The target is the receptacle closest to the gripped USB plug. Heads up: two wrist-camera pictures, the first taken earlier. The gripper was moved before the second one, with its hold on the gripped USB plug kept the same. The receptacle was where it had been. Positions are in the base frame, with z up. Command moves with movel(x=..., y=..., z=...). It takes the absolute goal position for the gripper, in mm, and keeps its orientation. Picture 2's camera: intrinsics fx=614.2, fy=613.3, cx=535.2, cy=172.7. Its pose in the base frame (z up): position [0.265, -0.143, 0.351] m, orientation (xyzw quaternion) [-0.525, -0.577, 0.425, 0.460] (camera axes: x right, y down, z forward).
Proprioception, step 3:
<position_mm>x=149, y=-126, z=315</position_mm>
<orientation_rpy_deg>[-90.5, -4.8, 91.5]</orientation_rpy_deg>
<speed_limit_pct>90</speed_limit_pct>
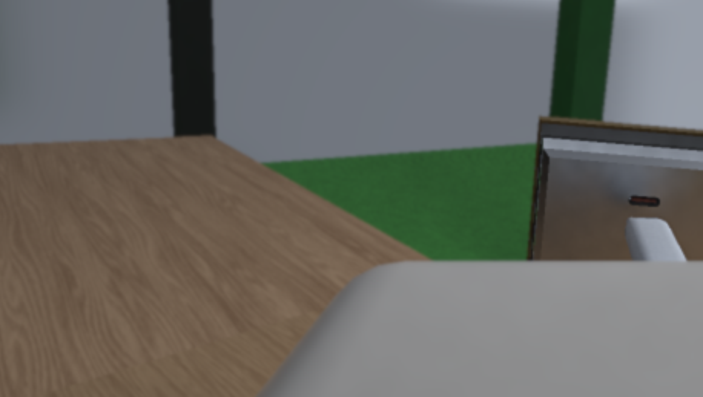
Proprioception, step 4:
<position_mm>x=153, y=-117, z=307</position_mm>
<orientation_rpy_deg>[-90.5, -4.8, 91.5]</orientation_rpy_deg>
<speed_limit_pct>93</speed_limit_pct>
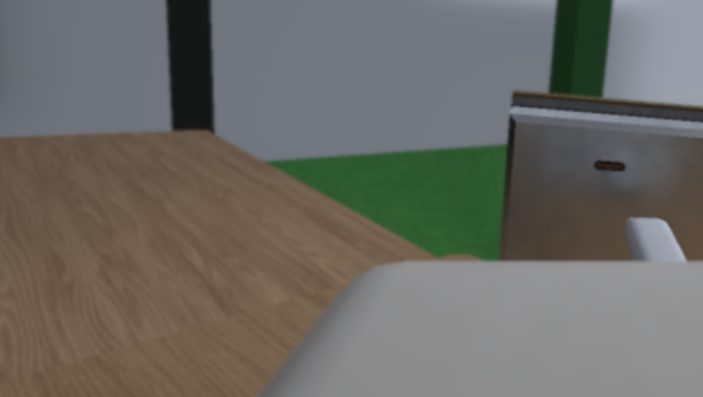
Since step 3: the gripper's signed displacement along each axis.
x=4, y=9, z=-8
